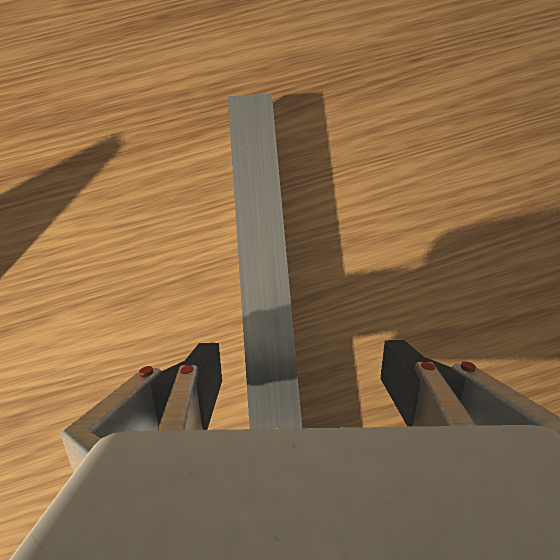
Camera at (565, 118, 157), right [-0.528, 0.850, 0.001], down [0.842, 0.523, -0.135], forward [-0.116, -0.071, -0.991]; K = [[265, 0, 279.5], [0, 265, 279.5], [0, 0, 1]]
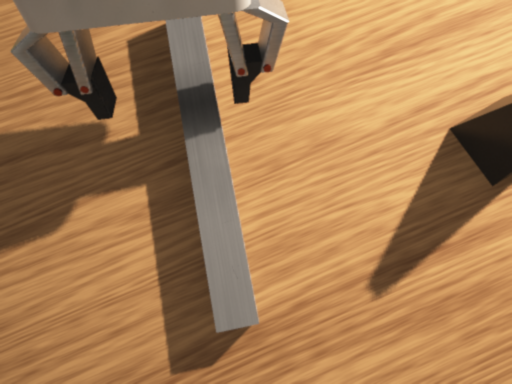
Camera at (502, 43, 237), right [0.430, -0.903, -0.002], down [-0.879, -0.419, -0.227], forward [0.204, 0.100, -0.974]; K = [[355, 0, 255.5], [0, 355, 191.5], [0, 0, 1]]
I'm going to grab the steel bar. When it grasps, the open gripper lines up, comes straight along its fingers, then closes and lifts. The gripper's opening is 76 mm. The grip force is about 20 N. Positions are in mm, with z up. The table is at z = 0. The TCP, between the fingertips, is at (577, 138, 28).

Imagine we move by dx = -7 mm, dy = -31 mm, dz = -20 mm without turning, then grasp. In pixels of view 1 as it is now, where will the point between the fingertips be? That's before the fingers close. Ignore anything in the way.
(257, 313)

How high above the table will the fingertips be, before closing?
7 mm

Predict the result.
It's held firmly, and lifts cleanly.
